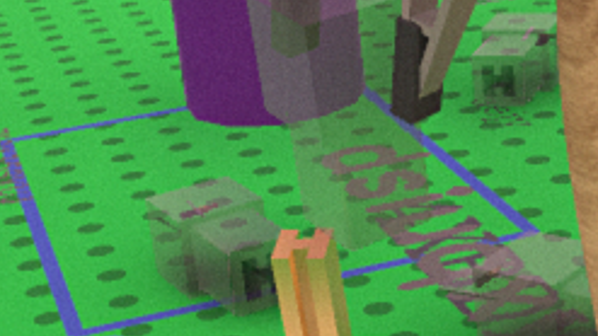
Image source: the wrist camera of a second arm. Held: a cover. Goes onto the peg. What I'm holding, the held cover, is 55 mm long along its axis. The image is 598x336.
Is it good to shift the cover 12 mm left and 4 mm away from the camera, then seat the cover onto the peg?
No. Tilt the cover's back end 4° toward the camera, pivoting on its leading end. Turn it 40° clockwise, as seen from its back end. Then make that move, and slide it straight on.
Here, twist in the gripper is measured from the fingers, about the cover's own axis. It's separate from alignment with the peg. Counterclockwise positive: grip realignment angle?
+14°
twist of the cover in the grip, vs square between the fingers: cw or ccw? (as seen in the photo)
cw
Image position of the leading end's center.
[367, 218]
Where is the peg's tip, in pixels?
[302, 243]
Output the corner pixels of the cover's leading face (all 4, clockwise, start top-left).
[302, 217], [385, 186], [434, 219], [349, 253]
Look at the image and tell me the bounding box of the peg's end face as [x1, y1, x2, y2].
[270, 228, 333, 259]
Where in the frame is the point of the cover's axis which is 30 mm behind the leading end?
[344, 55]
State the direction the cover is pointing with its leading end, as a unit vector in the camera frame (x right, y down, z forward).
[0.09, 0.87, 0.49]
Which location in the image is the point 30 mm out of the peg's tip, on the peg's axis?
[274, 90]
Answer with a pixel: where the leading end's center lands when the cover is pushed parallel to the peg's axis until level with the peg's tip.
[372, 245]
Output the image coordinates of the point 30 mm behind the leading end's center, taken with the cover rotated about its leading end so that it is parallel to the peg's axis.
[343, 60]
